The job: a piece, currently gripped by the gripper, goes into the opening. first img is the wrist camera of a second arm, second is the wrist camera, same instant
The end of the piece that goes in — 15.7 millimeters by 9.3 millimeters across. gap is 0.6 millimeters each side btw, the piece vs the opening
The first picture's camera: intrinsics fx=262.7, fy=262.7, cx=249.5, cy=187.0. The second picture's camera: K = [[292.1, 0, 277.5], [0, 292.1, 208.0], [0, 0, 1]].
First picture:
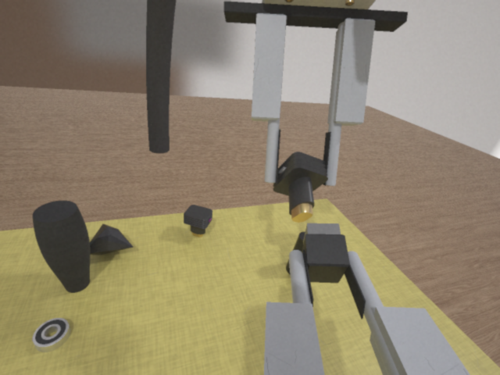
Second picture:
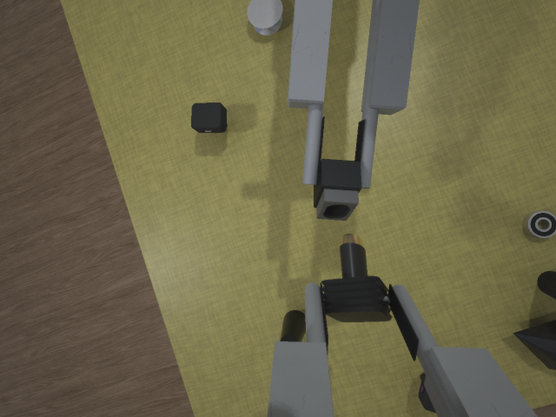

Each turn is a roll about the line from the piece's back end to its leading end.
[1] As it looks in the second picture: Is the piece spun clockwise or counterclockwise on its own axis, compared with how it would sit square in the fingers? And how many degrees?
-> 23.6° counterclockwise
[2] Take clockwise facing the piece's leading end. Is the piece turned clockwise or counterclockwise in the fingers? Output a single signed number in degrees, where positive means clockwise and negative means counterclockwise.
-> 23.6
